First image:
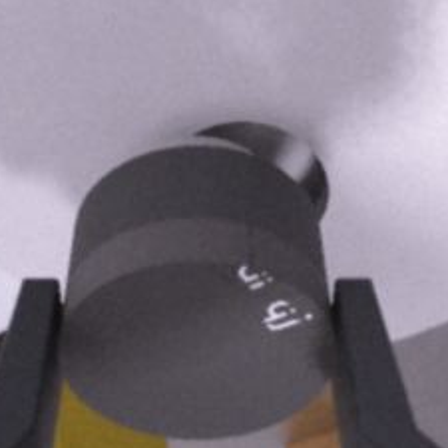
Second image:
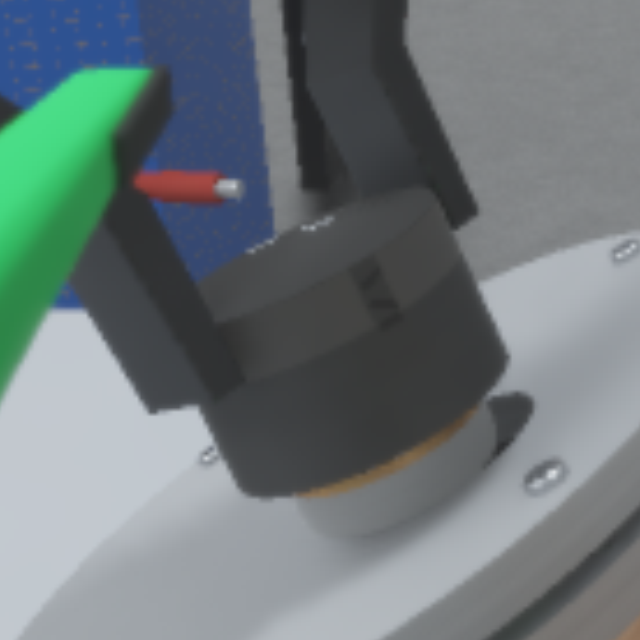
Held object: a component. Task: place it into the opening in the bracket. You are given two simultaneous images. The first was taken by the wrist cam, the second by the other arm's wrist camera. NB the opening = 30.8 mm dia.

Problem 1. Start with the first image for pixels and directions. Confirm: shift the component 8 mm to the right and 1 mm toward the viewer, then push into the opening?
Not yet. Tilt the component's rear end 5 degrees to the left and 5 degrees toward the viewer, pivoting on its leading end. Then make that move, and push it straight in.
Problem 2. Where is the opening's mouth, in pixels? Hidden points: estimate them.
[244, 192]
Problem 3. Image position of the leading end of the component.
[197, 198]
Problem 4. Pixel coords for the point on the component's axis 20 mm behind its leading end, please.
[197, 280]
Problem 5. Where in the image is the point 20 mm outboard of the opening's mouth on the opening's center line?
[239, 265]
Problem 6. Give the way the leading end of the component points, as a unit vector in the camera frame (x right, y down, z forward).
[0.00, -0.63, 0.77]
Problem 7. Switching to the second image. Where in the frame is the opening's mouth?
[444, 455]
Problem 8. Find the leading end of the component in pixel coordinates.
[403, 480]
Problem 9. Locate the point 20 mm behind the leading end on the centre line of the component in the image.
[345, 357]
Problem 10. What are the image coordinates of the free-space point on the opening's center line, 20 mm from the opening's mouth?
[373, 342]
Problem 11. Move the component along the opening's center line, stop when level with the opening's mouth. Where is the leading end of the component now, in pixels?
[410, 491]
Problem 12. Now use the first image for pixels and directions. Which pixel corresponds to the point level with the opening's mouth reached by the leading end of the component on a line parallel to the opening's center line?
[197, 192]
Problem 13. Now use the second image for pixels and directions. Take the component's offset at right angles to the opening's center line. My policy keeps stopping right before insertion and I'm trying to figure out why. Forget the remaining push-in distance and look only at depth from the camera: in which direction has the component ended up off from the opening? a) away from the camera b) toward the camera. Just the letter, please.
b
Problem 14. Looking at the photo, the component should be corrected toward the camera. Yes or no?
No
